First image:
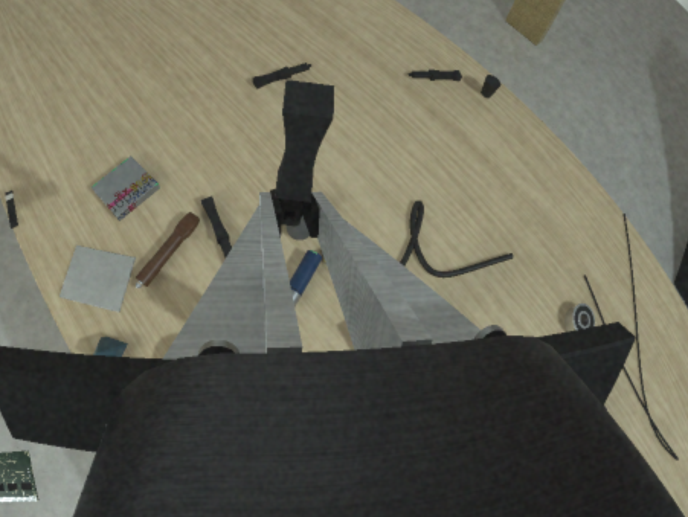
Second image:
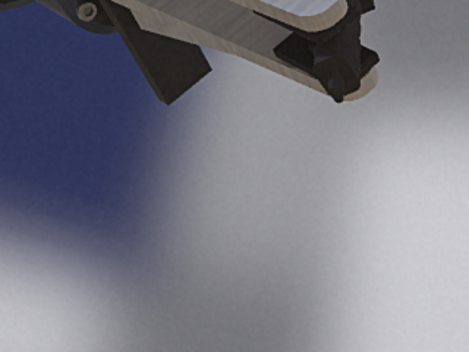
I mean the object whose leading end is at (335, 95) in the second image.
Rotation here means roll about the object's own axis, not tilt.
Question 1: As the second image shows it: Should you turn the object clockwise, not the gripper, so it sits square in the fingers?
yes
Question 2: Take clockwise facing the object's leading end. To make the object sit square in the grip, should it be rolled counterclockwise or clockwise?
clockwise
